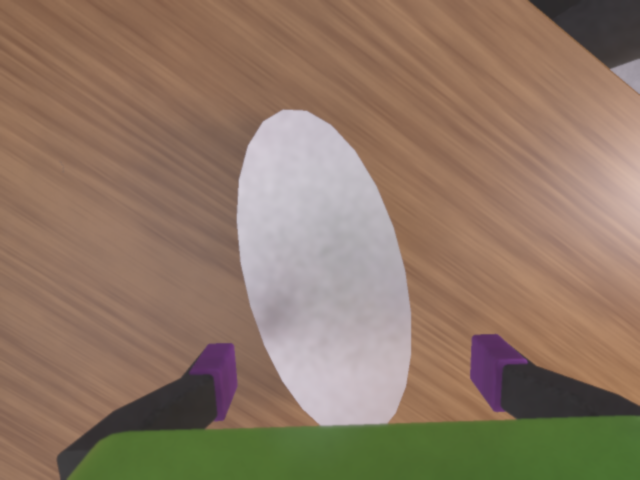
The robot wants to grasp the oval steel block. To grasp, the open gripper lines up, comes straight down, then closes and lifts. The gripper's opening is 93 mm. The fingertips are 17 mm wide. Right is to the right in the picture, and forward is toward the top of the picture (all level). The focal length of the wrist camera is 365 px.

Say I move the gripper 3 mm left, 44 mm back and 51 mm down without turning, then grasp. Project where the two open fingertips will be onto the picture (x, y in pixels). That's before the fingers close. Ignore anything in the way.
(255, 389) and (422, 384)

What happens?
It slips out of the fingers as they lift.

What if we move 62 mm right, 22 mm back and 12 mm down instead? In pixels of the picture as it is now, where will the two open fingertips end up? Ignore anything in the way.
(384, 396) and (596, 389)

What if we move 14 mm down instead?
(243, 348) and (457, 341)

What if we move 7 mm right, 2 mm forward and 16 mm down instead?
(261, 343) and (472, 335)

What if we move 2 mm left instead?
(232, 364) and (466, 357)

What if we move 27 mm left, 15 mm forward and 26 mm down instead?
(188, 305) and (390, 298)

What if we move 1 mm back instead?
(236, 366) and (470, 358)

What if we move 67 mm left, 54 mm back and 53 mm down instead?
(144, 403) and (307, 398)
